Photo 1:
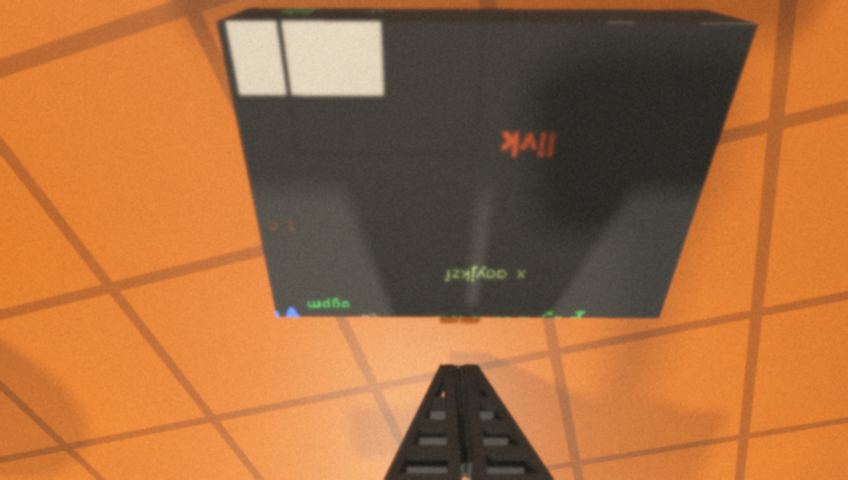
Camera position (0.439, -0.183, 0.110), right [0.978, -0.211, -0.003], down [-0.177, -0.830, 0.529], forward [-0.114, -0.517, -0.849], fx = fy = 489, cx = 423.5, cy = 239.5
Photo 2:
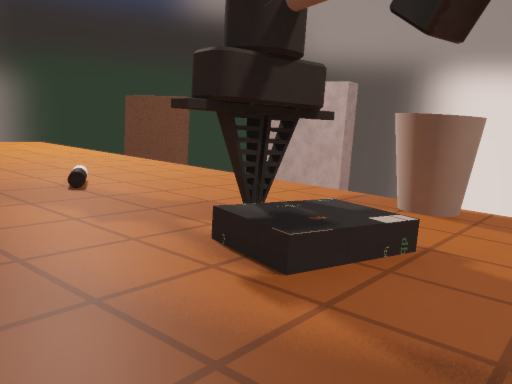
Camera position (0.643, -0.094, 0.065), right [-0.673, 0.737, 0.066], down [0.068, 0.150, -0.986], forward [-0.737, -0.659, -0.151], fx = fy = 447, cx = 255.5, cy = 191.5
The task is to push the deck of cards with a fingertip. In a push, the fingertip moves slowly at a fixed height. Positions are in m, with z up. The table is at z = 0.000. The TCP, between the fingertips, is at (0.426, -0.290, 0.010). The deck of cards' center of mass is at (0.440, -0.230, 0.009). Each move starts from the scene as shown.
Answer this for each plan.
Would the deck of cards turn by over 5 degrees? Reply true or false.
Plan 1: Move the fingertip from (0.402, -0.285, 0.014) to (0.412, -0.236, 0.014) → true
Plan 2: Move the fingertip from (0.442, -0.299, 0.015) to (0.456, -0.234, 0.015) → true
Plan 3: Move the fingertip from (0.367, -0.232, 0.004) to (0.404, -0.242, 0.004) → true
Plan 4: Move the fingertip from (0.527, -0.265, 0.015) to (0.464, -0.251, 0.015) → true
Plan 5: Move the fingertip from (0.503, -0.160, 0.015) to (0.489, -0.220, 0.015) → true
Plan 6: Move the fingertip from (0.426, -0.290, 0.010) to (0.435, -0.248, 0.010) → false
